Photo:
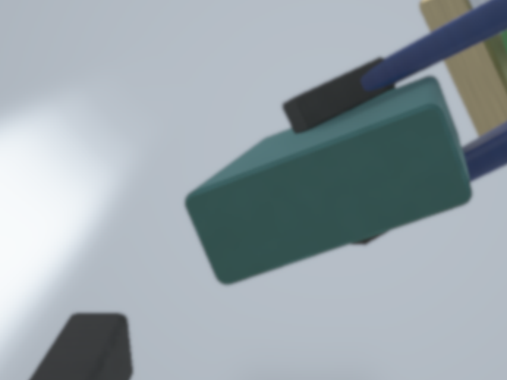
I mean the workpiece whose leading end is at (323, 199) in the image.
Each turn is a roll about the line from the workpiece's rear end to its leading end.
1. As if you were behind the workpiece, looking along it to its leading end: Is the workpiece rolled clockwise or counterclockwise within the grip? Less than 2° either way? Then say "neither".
counterclockwise
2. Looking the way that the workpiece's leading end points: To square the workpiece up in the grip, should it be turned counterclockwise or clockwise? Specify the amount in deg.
clockwise, 4°
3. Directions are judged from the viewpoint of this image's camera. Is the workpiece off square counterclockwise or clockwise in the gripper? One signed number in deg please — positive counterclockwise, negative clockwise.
-4
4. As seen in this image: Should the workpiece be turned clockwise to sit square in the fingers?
no
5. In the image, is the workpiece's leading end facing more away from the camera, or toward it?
toward
